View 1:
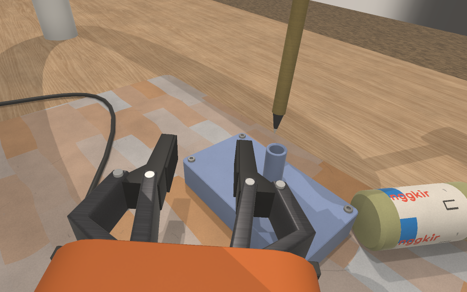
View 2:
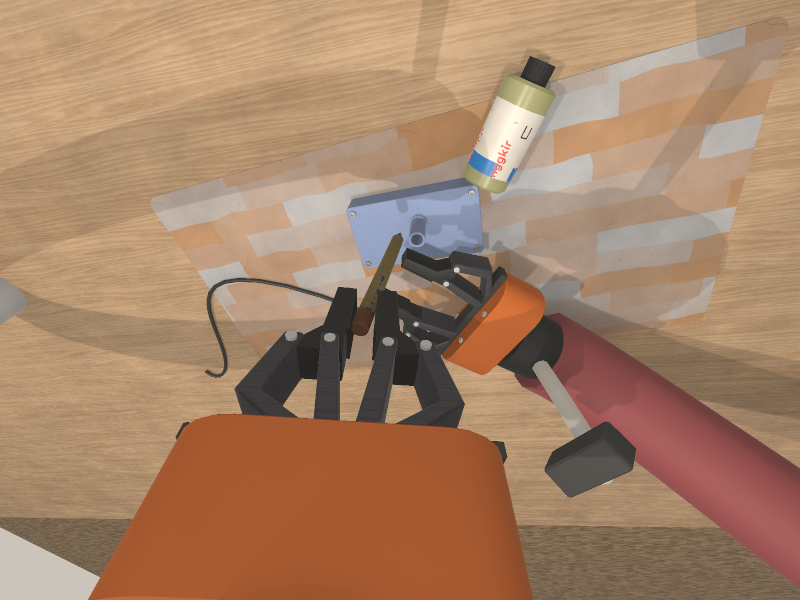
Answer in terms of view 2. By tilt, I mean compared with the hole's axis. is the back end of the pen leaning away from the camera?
no

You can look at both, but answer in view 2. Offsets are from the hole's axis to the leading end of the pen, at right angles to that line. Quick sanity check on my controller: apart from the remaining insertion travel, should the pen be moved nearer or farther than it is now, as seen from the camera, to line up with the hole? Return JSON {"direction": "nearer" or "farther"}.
{"direction": "farther"}

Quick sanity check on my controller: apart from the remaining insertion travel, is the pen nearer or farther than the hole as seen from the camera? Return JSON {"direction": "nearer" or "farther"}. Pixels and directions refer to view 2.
{"direction": "nearer"}

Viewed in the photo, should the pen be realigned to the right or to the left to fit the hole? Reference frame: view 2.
Right

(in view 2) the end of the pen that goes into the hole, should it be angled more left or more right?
left

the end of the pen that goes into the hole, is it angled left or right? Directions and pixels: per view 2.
right

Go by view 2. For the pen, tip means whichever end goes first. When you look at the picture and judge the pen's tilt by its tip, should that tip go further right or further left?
The tip should go further left.
